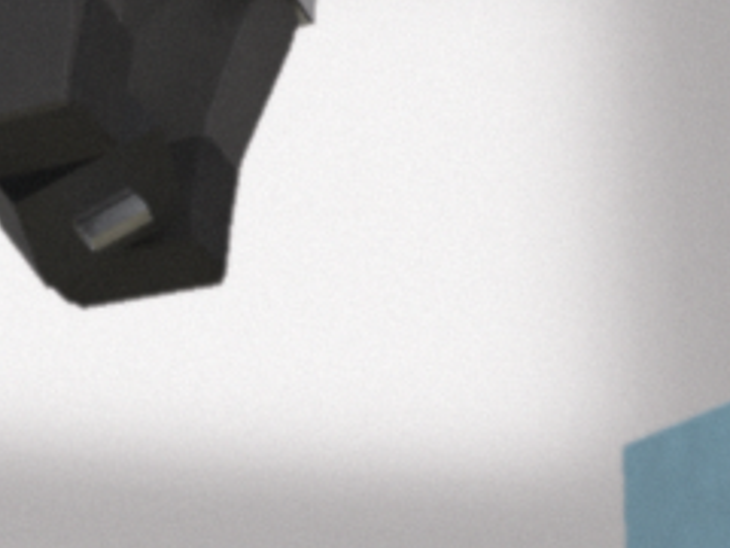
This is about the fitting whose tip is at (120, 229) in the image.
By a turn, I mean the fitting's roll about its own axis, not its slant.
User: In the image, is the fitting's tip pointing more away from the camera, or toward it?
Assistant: toward

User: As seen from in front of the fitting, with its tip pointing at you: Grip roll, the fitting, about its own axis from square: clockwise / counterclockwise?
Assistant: clockwise
